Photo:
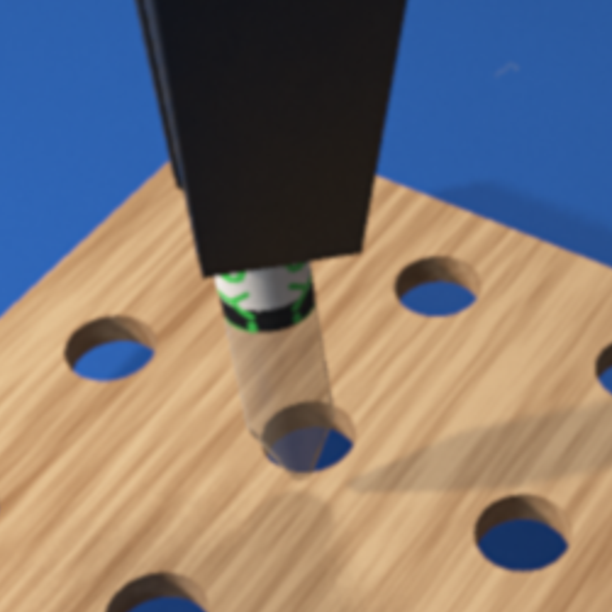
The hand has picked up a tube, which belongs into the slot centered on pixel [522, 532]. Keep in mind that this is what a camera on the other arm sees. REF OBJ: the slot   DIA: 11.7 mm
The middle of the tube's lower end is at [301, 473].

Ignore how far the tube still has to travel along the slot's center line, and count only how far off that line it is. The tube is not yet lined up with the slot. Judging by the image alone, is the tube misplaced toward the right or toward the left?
Toward the left
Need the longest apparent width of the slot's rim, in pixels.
98
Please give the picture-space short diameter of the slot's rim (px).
78
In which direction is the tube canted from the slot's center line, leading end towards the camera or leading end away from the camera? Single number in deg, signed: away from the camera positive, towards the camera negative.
-8
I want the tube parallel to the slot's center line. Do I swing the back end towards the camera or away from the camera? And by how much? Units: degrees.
8° towards
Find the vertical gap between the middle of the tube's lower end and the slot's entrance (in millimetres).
3.7
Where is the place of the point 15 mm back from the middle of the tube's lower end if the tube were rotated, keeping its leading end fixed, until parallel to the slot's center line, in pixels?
[287, 389]
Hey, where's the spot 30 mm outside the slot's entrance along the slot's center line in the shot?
[522, 360]
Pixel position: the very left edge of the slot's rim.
[473, 536]
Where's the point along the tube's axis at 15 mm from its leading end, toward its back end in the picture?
[282, 376]
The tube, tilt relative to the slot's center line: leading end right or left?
right
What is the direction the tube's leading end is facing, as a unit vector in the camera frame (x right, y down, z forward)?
[0.02, 0.74, 0.67]
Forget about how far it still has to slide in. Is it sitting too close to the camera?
No
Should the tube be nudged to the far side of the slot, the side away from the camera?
No
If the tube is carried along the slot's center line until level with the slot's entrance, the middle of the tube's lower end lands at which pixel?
[304, 493]
